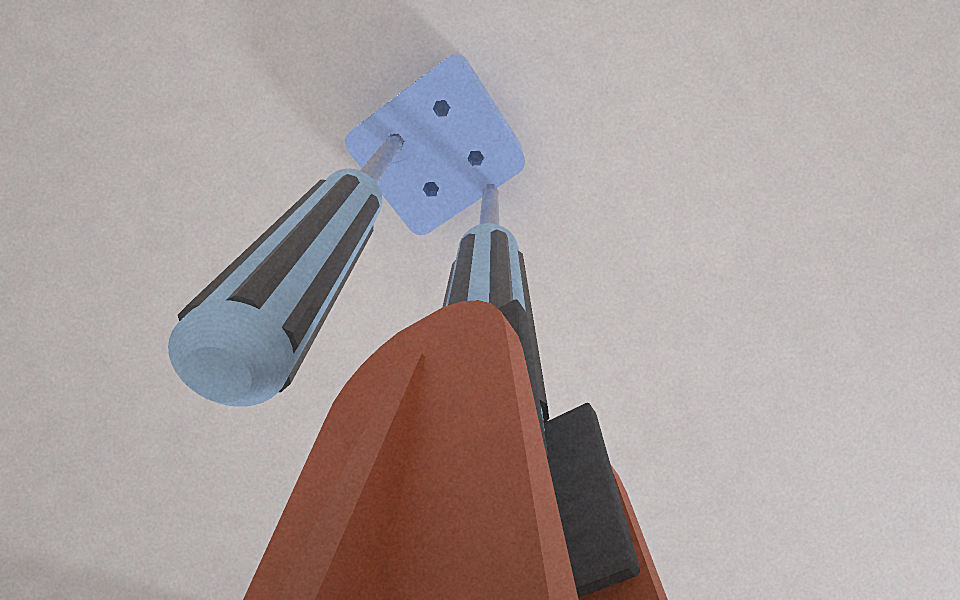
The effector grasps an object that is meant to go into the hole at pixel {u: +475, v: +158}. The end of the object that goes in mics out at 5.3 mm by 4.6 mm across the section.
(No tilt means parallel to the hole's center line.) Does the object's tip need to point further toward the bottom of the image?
No

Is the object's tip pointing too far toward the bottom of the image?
Yes

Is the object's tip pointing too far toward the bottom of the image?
Yes

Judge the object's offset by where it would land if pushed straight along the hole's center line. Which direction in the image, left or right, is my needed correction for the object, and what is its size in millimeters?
Left, 5 mm

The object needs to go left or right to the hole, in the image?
Left

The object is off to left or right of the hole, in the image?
Right

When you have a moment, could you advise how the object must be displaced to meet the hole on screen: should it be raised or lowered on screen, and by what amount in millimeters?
Raised, 11 mm

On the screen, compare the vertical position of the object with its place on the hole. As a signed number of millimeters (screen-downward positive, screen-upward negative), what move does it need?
-11 mm
